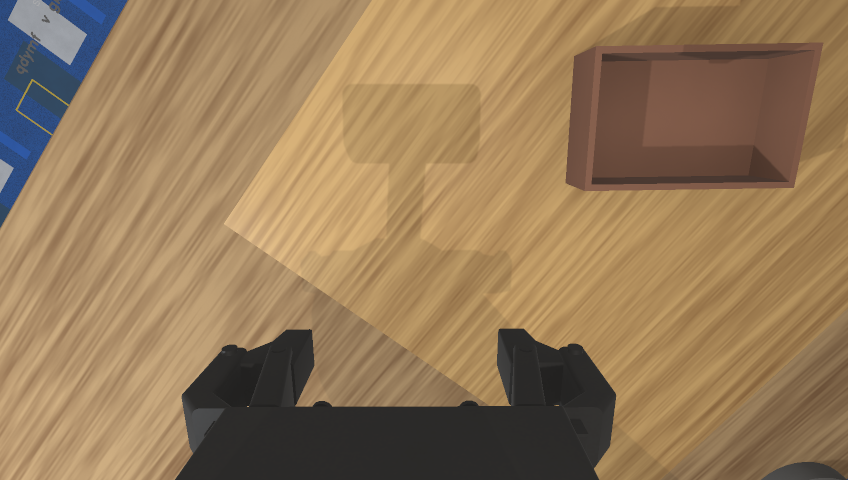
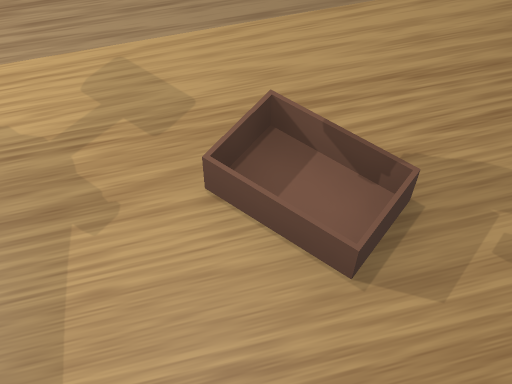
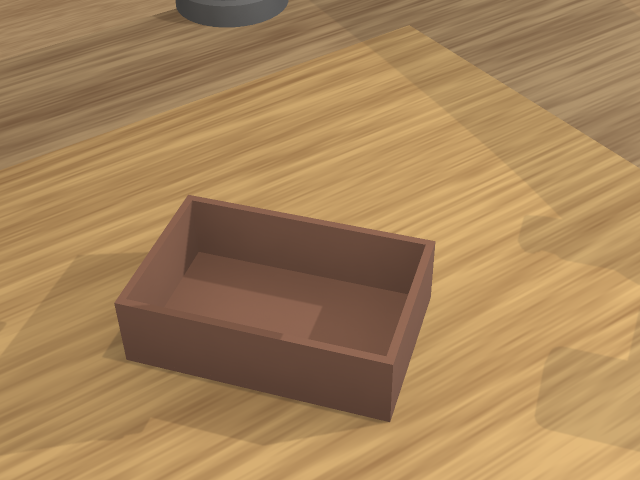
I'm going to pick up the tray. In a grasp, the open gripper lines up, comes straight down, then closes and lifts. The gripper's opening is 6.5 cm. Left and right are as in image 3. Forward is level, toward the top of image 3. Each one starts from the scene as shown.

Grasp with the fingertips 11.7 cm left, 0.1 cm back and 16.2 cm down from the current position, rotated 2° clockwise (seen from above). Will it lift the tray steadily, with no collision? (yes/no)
no

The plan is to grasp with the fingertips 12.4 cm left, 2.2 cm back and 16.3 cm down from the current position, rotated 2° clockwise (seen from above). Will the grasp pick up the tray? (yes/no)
yes

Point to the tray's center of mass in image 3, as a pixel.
(282, 308)

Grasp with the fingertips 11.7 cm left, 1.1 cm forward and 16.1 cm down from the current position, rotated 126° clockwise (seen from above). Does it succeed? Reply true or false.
true

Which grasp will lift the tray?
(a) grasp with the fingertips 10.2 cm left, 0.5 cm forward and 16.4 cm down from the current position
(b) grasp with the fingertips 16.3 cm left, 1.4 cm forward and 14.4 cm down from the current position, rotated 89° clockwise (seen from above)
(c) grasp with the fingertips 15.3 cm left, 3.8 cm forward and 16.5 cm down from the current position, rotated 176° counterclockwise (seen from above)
(b)
